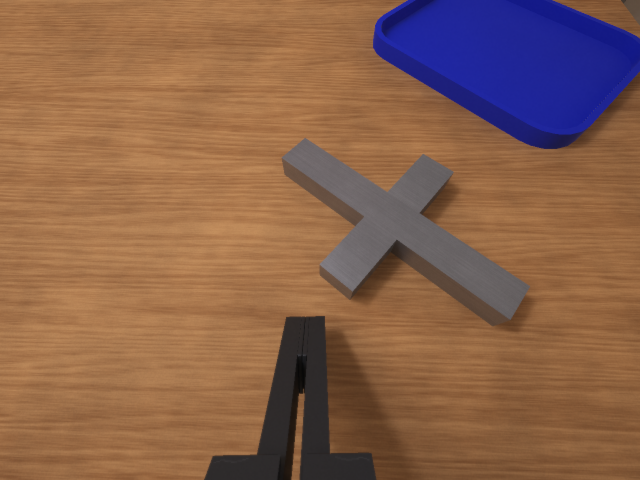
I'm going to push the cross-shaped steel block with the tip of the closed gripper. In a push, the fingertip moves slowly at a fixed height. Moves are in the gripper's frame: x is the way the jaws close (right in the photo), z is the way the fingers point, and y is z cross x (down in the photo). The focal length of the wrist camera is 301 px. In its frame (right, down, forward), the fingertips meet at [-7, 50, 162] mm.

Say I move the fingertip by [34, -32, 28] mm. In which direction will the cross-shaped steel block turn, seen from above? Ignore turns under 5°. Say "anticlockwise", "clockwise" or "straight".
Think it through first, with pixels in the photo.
The push goes from [306, 332] to [363, 258].
In the photo, it goes mostly up.
The center of mass is at [388, 222].
The push's line passes through the center of mass.
Pushing up, through the center of mass, slides it with almost no turn.
Answer: straight

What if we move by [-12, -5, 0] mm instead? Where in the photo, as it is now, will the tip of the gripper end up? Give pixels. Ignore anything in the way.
[283, 324]

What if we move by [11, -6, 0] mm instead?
[326, 322]

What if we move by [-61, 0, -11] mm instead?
[184, 346]

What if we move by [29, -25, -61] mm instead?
[385, 365]
